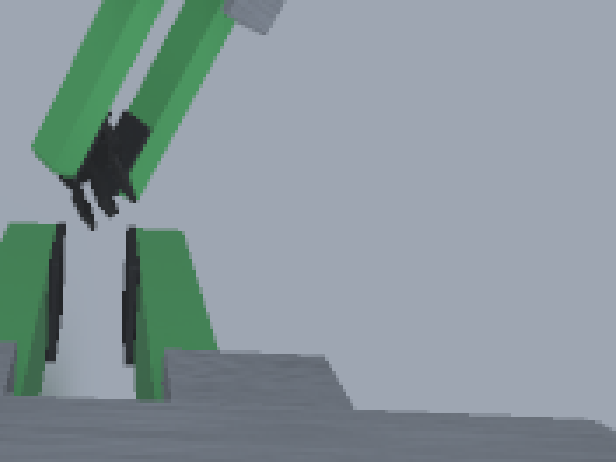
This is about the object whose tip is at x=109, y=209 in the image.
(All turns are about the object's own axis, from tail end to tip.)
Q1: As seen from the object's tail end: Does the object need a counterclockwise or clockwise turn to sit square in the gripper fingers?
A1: clockwise
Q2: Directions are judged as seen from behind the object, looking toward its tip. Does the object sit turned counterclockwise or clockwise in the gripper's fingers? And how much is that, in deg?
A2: counterclockwise, 23.4°
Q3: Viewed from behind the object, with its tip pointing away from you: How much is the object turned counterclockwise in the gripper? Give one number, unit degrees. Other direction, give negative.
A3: 23.4
